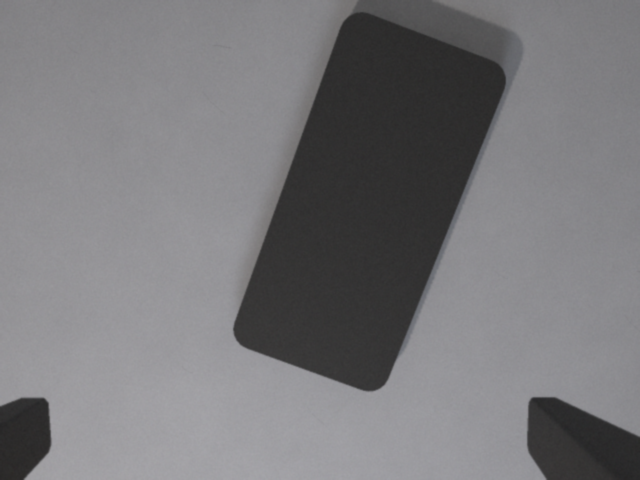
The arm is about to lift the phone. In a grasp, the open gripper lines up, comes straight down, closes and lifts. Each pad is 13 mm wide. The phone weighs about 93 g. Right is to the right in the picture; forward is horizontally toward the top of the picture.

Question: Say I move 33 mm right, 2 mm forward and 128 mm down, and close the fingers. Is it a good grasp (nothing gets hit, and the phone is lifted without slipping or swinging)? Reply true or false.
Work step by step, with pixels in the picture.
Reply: Open fingertips: (262, 293) and (498, 292)
Their height above the table: 7 mm
Way in: a finger hits the phone at (261, 284).
Answer: false

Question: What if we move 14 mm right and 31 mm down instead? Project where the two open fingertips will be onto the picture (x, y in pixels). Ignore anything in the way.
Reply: (155, 374) and (537, 373)

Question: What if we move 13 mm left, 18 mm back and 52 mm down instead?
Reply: (95, 402) and (427, 402)

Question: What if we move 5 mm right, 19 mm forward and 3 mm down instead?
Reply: (71, 338) and (548, 337)

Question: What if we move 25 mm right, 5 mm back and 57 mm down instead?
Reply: (211, 360) and (539, 360)

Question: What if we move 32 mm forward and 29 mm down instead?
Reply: (97, 267) and (494, 265)

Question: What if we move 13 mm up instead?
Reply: (16, 453) and (552, 454)
